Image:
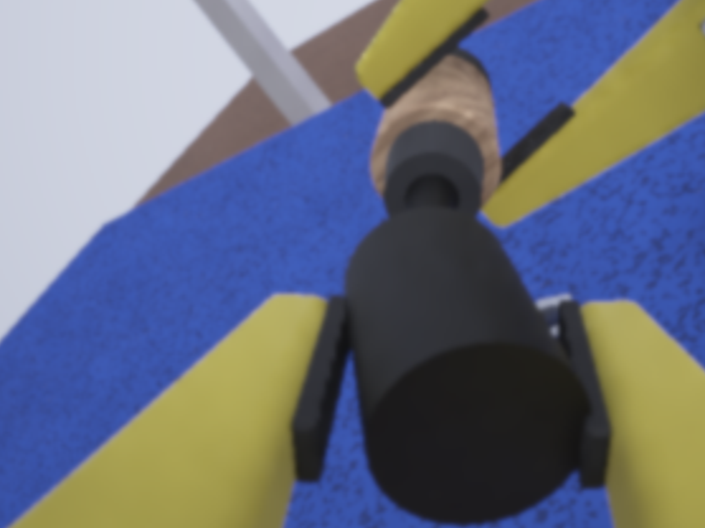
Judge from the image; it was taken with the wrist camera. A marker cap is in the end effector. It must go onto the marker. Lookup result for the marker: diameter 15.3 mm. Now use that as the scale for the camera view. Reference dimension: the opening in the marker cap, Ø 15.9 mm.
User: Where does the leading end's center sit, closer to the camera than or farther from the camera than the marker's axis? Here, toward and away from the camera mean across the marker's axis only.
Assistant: closer
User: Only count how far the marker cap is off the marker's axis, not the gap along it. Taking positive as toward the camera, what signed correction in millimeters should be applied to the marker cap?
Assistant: -1 mm
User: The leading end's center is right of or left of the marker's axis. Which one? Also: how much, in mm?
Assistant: 0 mm
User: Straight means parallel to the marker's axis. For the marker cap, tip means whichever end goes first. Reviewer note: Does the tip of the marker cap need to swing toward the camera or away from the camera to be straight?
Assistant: The tip needs to swing 2° toward the camera.
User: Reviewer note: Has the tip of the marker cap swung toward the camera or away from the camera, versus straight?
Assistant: The tip has swung 2° away from the camera.
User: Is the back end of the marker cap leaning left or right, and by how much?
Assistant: Right, 10°
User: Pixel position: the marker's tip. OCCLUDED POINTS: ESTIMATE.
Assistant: [429, 224]
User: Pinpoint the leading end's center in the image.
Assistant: [427, 284]
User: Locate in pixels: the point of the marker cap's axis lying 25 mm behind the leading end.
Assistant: [471, 411]
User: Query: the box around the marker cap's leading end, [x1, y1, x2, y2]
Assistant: [343, 206, 510, 356]
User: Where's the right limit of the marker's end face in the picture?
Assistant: [447, 226]
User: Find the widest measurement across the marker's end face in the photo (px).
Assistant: 35 px
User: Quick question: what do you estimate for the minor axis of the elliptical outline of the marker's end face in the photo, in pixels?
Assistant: 32 px
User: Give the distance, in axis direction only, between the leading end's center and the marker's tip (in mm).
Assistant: 19 mm
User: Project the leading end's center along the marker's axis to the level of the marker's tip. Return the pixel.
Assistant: [433, 218]
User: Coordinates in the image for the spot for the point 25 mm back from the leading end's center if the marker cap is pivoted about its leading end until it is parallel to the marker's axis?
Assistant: [416, 416]
